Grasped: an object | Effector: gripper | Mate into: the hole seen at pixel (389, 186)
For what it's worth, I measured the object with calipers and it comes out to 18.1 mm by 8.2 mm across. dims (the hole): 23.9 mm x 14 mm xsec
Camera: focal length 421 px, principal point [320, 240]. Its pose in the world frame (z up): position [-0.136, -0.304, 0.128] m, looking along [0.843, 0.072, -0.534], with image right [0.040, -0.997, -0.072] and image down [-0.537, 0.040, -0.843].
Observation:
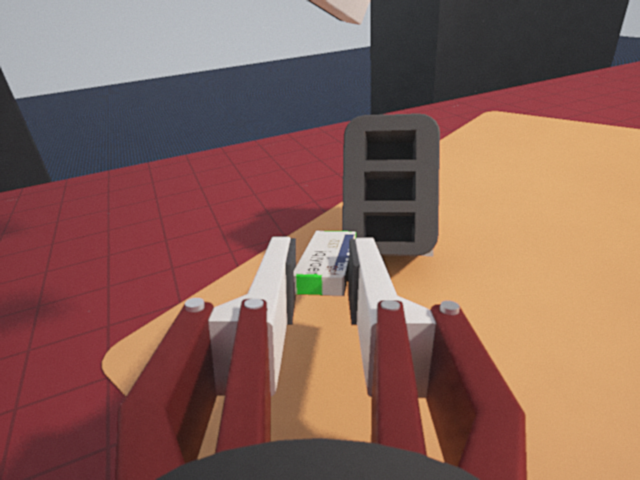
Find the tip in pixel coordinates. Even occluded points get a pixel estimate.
[336, 239]
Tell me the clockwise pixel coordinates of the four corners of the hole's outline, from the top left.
[364, 171], [416, 170], [415, 201], [363, 201]
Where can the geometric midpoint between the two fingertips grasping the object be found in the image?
[322, 266]
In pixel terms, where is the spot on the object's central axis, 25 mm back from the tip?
[328, 258]
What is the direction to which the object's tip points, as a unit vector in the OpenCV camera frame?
[0.15, -0.31, 0.94]
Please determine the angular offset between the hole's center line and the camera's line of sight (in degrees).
8
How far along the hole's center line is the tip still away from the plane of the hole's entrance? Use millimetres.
Hard to tell when looking along the axis: about 0 to 12 mm. A look from the side would settle it.
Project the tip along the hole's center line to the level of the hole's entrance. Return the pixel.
[336, 239]
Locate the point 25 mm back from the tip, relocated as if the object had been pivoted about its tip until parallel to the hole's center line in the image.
[328, 238]
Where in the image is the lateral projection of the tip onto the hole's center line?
[389, 185]
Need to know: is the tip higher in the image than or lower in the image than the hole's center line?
lower
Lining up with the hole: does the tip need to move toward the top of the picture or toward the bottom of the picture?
up
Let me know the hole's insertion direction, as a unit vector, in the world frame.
[0.83, -0.08, -0.55]
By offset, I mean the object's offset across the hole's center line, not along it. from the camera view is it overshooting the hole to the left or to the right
to the left
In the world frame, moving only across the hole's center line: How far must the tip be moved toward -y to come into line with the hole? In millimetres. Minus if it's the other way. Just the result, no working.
25.7
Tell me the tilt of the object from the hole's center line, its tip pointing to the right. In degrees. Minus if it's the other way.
0
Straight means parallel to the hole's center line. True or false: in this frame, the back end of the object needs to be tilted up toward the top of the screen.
True
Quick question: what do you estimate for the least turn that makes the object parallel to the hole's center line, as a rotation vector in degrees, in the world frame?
[2, 19, 0]
